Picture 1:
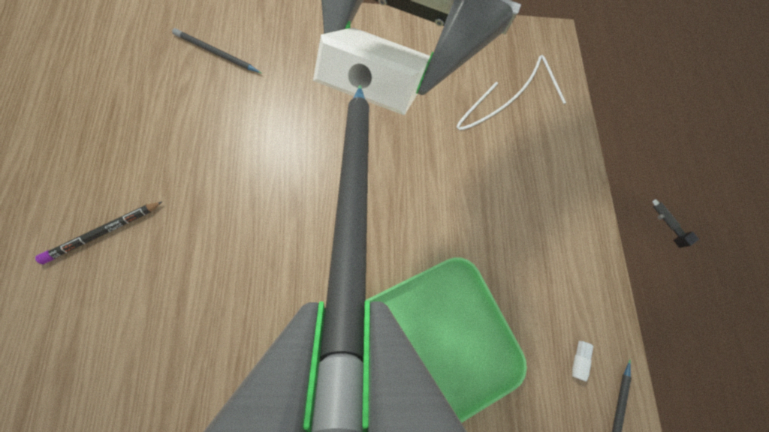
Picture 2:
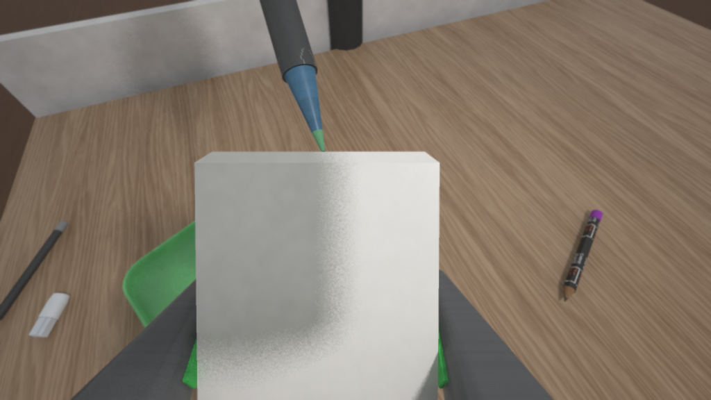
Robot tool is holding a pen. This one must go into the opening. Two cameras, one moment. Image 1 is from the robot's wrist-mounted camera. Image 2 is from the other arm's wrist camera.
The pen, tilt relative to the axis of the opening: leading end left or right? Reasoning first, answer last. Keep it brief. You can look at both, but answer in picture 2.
Leading end at (323, 151)
30 mm back along its center line: (285, 24)
If it were straight, that would be at (322, 5)
The difference has a component of 39.4 px left
At about 4.73 px/mm, that's 39.4 / 4.73 = 8.3 mm
Its back end leans asin(8.3 / 30) = 16° that way, so its leading end points right
Answer: right
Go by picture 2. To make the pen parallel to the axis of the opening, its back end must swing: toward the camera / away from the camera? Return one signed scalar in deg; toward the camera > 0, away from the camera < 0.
+10
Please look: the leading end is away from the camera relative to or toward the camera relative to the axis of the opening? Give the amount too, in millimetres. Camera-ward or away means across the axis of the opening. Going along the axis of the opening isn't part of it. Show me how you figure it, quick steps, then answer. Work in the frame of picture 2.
Picture 2: leading end at (323, 151), opening at (328, 155)
Picture 1: leading end at (360, 86), opening at (359, 76)
Let g be the gap along the axis, d the offset away from picture 2's camera, and s the offset to the right in picture 2
s ≈ -1.0 mm
In picture 2 it looks 0.8 mm out along the axis: 1.0 g - 0.09 d = 0.8
In picture 1 it looks 3.0 mm across the axis (down is positive): 0.71 d - 0.7 s = 3.0
Solving: g = 1.1 mm, d = 3.2 mm
Answer: 3.2 mm away
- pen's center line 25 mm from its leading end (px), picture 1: (358, 116)
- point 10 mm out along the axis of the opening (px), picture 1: (352, 81)
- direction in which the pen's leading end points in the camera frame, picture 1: [-0.02, -0.69, 0.72]
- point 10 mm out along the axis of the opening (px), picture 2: (327, 104)
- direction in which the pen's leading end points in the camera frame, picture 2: [0.29, 0.95, -0.12]
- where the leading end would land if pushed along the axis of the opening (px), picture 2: (323, 156)
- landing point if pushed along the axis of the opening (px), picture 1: (360, 85)
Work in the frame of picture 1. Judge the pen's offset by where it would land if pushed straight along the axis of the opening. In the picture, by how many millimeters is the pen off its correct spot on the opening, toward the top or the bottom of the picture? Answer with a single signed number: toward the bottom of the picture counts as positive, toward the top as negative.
+3.4 mm
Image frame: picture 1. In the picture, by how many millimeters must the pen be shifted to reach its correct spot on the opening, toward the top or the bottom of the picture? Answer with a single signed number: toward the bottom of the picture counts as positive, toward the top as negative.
-3.4 mm
